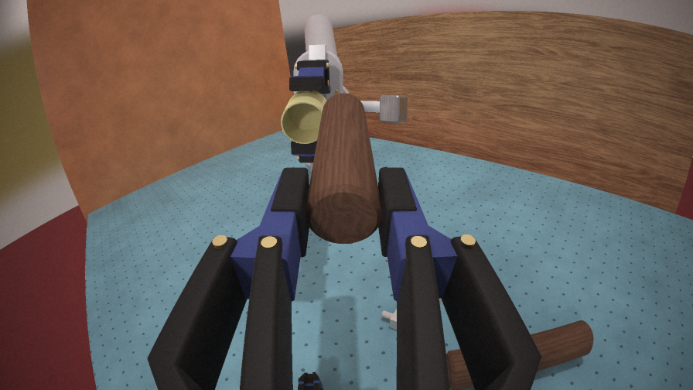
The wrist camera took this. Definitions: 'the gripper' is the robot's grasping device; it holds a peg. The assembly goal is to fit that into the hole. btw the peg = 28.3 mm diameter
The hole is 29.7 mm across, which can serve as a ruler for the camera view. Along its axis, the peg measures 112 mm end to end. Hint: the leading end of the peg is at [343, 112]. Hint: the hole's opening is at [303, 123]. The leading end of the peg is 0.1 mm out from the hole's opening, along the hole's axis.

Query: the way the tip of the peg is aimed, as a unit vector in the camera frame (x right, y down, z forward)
[-0.01, -0.58, 0.82]
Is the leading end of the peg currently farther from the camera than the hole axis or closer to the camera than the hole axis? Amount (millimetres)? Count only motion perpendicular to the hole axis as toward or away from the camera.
12.9 mm closer
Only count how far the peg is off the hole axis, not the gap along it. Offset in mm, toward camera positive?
12.9 mm
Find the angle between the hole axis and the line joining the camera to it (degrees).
23
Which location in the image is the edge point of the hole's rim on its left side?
[282, 120]
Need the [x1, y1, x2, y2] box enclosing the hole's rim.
[282, 103, 324, 142]
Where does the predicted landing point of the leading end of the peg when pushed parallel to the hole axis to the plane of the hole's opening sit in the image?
[343, 112]
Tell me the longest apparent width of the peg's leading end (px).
36
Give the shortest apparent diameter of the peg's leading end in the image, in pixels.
33
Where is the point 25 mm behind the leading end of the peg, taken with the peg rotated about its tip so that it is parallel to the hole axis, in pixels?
[343, 126]
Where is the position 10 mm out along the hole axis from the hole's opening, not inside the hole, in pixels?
[301, 129]
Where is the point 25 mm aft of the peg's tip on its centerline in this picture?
[343, 126]
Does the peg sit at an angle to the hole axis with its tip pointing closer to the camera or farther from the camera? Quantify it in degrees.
0°
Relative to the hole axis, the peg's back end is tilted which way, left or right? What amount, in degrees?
0°
